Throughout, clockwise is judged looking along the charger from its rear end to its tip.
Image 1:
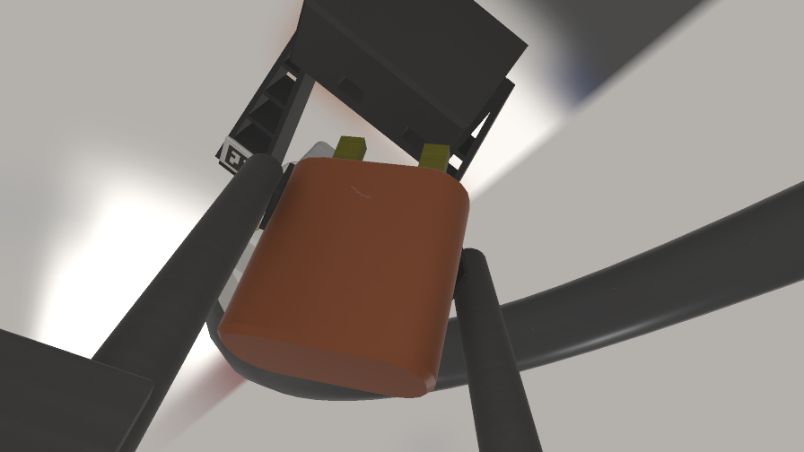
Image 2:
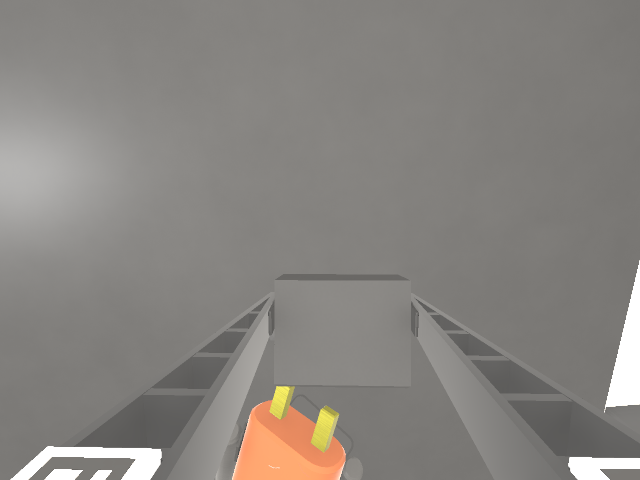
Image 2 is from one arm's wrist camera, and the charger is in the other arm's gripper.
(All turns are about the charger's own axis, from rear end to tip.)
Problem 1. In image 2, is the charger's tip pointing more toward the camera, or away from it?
toward

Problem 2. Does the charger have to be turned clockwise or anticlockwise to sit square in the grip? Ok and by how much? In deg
30° clockwise

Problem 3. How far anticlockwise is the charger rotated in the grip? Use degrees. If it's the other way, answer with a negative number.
30
